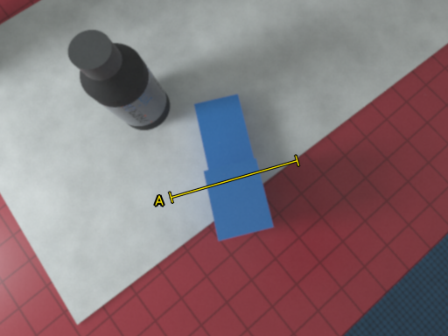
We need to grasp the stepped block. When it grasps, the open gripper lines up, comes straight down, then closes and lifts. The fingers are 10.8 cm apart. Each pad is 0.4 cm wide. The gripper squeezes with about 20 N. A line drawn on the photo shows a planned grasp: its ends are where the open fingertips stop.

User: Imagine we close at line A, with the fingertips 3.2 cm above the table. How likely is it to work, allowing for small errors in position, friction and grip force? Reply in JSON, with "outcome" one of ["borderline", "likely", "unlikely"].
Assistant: {"outcome": "likely"}
